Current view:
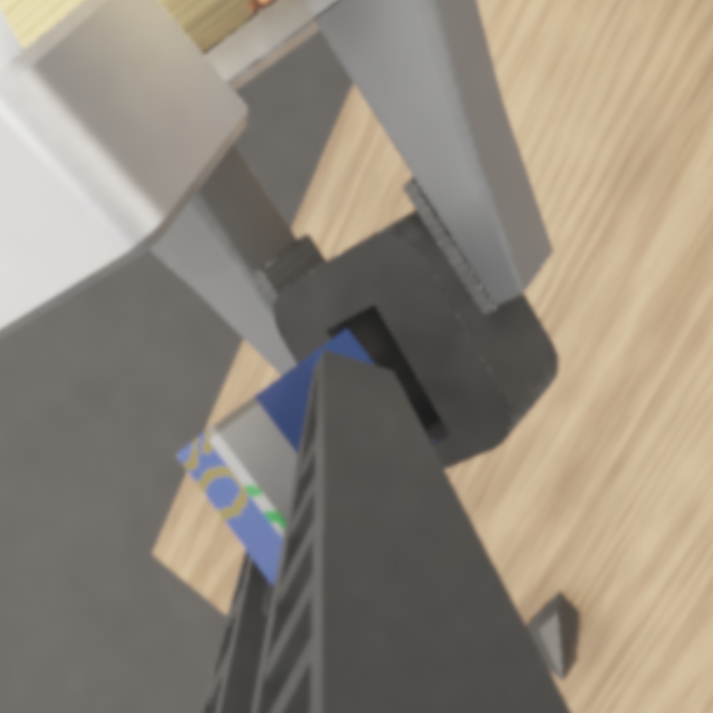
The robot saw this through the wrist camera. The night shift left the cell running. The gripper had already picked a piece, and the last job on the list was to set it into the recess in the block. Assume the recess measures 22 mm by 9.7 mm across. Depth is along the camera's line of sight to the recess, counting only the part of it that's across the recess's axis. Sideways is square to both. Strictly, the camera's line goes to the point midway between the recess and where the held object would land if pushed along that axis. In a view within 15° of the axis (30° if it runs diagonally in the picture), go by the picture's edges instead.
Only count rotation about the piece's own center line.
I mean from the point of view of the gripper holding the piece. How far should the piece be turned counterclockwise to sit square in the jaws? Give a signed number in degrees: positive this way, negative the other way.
22
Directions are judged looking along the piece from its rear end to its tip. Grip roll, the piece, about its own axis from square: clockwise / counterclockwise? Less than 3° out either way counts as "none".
Clockwise
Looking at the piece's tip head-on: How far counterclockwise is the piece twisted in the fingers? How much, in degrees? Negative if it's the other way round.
22
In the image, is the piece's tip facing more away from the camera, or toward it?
Away
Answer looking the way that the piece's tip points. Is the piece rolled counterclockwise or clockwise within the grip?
Clockwise
